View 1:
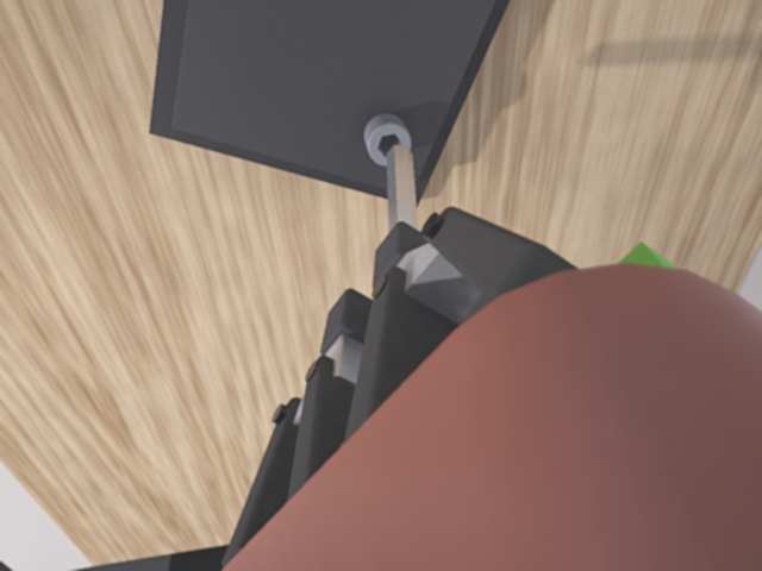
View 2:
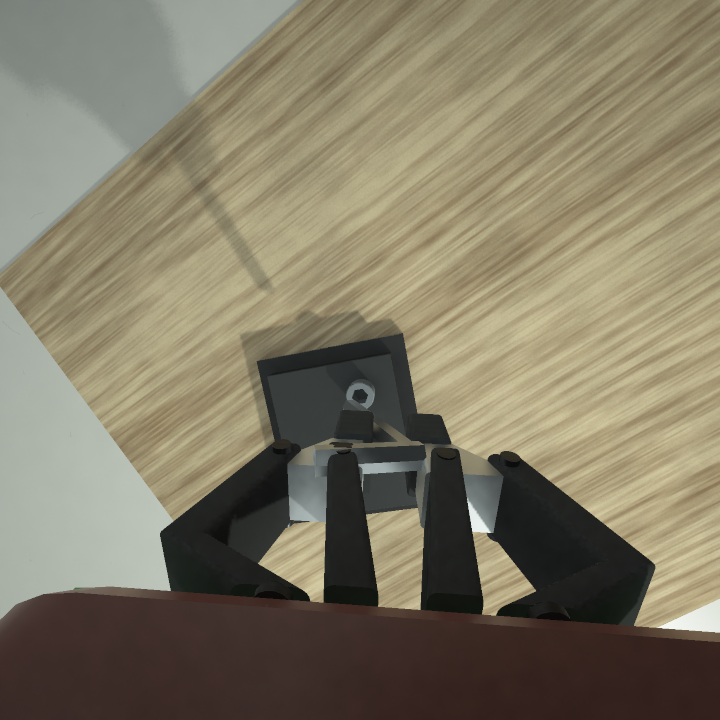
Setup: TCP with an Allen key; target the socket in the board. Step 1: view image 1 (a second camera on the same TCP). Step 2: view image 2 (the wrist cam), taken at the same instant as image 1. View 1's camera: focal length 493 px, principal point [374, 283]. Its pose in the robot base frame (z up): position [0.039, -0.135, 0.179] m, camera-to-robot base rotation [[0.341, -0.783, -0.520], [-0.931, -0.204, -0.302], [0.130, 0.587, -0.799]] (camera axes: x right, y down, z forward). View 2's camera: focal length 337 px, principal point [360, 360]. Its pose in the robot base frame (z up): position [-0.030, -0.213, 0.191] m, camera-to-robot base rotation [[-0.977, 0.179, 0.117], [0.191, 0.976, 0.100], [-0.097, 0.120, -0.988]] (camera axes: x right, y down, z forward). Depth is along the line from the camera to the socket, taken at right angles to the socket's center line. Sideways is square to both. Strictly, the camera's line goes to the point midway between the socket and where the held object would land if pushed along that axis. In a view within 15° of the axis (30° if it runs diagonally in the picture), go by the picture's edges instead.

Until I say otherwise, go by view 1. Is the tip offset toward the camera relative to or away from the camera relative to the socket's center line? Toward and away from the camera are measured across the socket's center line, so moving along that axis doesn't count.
toward
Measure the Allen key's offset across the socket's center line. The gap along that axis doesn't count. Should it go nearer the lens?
No
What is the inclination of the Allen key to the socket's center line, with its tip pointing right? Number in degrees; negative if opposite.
14
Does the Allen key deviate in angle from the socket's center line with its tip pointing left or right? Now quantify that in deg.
right, 14 degrees
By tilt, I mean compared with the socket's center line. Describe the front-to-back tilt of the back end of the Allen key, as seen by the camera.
Leaning away from the camera
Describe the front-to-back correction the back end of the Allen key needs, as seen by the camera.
Leaning toward the camera
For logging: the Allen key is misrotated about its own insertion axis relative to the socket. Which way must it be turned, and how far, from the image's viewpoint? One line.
counterclockwise 13 degrees
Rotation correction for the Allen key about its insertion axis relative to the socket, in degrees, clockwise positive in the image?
-13
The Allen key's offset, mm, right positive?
1.7 mm
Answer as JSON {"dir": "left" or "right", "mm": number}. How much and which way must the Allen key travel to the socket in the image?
{"dir": "left", "mm": 1.7}
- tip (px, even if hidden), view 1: [399, 153]
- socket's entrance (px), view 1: [389, 145]
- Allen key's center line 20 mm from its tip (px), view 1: [402, 203]
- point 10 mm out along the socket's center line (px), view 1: [395, 157]
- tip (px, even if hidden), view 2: [350, 406]
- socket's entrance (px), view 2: [359, 396]
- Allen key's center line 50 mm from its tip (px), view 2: [384, 436]
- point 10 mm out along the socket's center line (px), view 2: [357, 401]
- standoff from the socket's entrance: 15.1 mm
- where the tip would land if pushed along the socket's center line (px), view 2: [353, 399]
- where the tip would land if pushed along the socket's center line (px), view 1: [391, 135]
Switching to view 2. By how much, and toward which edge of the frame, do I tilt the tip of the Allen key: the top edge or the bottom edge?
4° toward the top edge
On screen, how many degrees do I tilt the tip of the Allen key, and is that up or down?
4°, up
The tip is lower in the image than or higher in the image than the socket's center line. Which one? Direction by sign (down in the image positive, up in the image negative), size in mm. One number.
1.4
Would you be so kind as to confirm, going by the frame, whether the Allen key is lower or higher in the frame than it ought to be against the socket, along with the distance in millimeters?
Lower, 1.4 mm
